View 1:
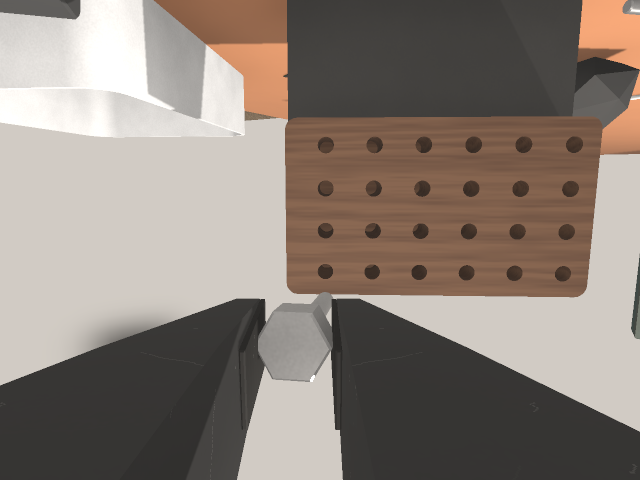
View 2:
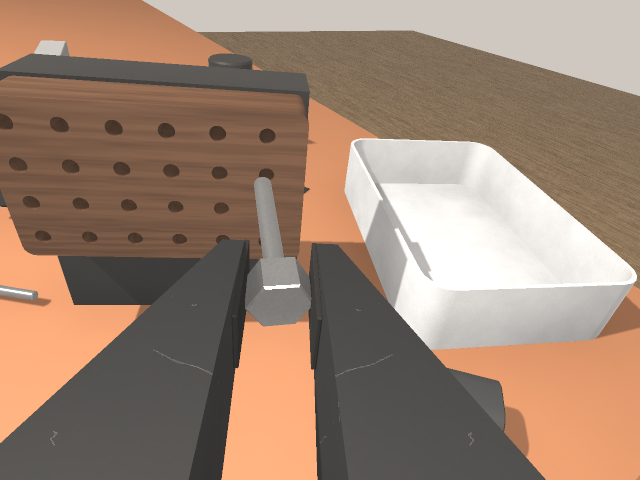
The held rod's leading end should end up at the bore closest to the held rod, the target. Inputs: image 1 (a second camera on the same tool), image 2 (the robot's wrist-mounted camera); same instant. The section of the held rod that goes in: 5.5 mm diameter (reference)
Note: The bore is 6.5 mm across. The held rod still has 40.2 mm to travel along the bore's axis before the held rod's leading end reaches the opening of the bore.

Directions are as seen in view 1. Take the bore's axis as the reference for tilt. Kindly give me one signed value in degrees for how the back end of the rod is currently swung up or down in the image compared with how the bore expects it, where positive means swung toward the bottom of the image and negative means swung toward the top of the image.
-6°

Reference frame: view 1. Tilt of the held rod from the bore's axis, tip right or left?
right

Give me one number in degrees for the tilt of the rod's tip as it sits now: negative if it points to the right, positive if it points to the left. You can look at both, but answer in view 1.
-6°

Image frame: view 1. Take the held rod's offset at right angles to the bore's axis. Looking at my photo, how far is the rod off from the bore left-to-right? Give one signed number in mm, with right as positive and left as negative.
+1.1 mm

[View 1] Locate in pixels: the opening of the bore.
(325, 271)

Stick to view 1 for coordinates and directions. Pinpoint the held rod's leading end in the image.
(325, 300)

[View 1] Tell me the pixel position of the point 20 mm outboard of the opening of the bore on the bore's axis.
(323, 283)

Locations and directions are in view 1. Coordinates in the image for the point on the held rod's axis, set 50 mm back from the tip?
(292, 345)

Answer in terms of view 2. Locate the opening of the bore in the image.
(267, 136)

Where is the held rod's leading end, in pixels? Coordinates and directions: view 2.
(262, 183)

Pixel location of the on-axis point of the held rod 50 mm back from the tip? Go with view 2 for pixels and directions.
(280, 303)

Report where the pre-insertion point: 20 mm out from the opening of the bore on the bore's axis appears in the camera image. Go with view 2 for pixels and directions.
(266, 157)

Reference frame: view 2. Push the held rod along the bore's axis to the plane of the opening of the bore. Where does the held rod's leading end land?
(264, 135)

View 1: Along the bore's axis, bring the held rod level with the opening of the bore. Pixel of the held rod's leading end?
(328, 272)

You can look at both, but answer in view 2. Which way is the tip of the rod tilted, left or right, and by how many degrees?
Left, 6 degrees

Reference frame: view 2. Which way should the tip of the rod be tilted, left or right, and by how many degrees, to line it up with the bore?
Right, 6 degrees

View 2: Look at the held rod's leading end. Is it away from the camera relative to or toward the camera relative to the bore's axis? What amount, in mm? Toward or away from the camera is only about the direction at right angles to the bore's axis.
toward, 0.2 mm

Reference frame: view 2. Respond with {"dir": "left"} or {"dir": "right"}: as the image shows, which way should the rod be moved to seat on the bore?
{"dir": "right"}
